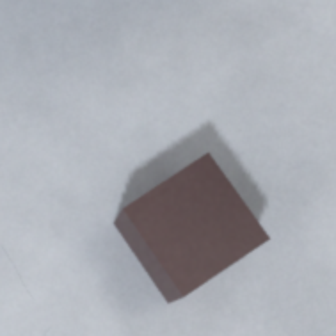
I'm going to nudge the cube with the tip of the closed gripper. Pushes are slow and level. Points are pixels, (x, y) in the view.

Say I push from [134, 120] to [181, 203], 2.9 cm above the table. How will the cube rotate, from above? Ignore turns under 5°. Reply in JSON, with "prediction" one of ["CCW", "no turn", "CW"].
{"prediction": "no turn"}
